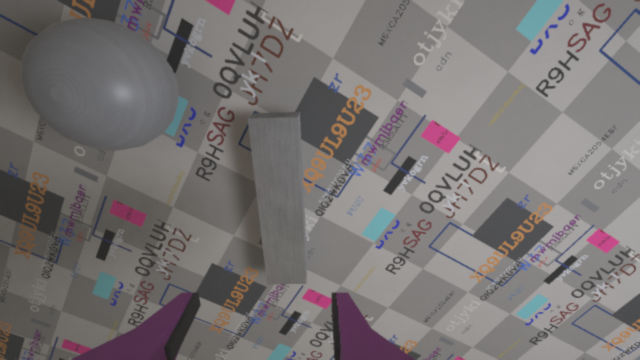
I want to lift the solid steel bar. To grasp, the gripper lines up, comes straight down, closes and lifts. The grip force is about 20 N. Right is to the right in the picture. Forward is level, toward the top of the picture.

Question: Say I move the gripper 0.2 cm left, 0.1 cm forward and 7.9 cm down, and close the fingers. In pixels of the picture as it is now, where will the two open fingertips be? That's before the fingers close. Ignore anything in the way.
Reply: [239, 213] and [324, 213]

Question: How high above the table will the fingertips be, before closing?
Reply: 1.9 cm

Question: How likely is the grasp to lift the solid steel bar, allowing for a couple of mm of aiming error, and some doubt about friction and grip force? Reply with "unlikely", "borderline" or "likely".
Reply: borderline

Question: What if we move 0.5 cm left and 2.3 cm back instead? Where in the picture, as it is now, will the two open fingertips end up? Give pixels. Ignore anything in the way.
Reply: [196, 334] and [319, 334]

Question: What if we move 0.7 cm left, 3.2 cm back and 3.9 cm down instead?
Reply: [221, 290] and [317, 290]
